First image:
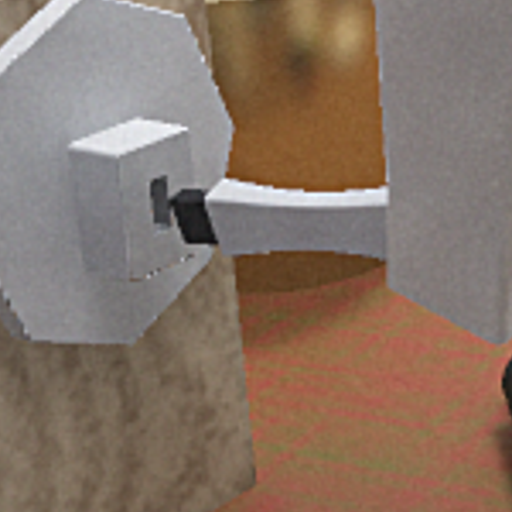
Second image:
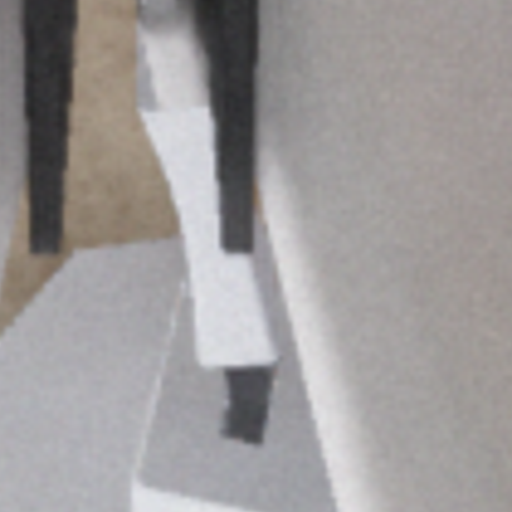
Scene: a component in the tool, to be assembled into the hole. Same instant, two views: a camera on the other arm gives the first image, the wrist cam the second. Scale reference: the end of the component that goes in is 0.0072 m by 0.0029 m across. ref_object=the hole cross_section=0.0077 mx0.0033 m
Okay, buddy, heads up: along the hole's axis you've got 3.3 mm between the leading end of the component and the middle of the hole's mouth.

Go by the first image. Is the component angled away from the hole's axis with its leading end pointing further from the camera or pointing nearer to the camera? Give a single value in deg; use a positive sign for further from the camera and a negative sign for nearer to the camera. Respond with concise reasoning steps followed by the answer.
If it were straight, the component would be seen about 46° from end-on
It's seen about 51° from end-on
Its tail end leans 51 - 46 = 5° further from the camera, so its leading end points nearer to the camera
Final answer: -5
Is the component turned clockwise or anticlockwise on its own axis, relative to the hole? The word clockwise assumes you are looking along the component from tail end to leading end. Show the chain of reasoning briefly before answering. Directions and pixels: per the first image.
Across its leading end, its midline runs from (173, 194) to (189, 238)
Matched to the hole, that would run from (177, 192) to (186, 240)
So it's rolled about 14° anticlockwise
Final answer: Anticlockwise
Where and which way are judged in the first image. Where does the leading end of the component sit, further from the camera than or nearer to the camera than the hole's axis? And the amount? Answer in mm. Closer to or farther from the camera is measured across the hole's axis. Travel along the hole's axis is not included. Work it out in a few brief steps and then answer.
The first image: leading end at (181, 216), hole at (161, 204)
The second image: leading end at (246, 353), hole at (249, 394)
Let g be the gap along the axis, d the offset away from the first image's camera, and s the offset downward in the first image
s ≈ 1.0 mm
In the first image it looks 3.2 mm out along the axis: 0.72 g + 0.7 d = 3.2
In the second image it looks -0.5 mm across the axis (right is positive): -0.85 d + 0.53 s = -0.5
Solving: g = 3.3 mm, d = 1.2 mm
Final answer: 1.2 mm further
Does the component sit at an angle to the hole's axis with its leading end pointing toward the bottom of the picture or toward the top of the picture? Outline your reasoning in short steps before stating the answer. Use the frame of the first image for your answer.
Leading end at (181, 216)
30 mm back along its center line: (357, 222)
If it were straight, that would be at (343, 251)
The difference has a component of 31.0 px toward the top of the picture
At about 7.64 px/mm, that's 31.0 / 7.64 = 4.1 mm
Its tail end leans asin(4.1 / 30) = 8° that way, so its leading end points toward the bottom of the picture
Final answer: Down
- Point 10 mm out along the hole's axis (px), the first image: (211, 215)
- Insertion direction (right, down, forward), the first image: [-0.74, -0.21, 0.64]
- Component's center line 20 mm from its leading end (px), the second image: (217, 212)
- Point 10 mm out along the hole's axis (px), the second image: (255, 322)
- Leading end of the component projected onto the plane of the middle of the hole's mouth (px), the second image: (244, 376)
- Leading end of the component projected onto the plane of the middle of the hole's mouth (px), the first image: (165, 213)
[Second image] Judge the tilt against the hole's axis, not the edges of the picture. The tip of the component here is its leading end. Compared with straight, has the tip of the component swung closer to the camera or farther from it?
farther
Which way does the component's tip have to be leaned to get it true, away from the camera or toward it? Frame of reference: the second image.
Toward
